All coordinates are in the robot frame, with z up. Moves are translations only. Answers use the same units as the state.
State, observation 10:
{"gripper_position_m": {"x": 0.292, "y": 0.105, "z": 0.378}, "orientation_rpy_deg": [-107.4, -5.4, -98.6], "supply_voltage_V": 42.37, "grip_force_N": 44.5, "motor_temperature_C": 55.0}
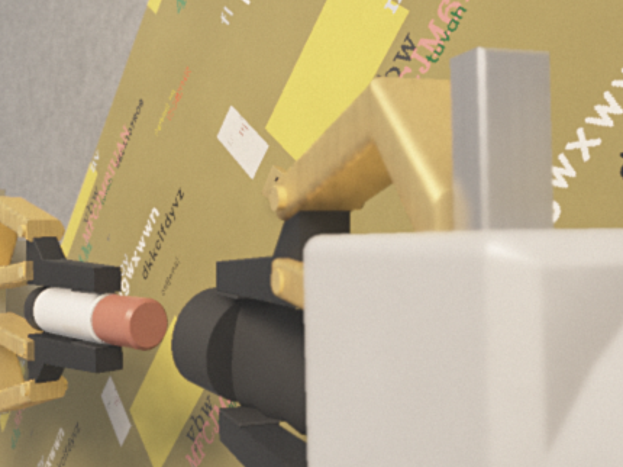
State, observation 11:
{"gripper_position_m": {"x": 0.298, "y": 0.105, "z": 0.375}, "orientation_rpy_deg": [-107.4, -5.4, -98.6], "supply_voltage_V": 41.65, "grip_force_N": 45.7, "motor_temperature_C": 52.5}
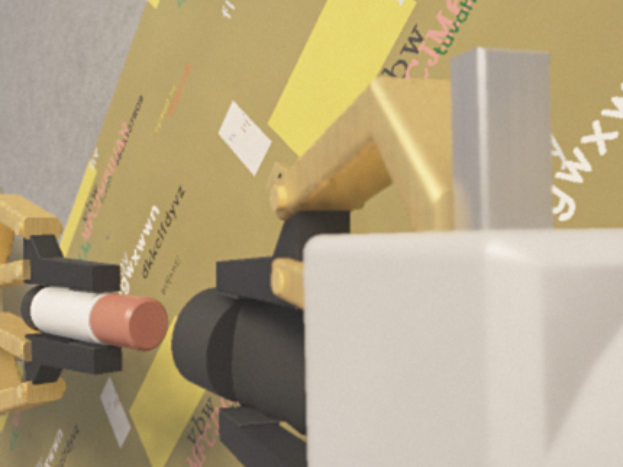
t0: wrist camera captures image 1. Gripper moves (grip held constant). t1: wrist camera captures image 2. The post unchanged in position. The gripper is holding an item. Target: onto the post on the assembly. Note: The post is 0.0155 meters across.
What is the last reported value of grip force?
45.7 N
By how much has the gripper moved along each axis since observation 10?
{"x": 0.006, "y": 0.000, "z": -0.003}
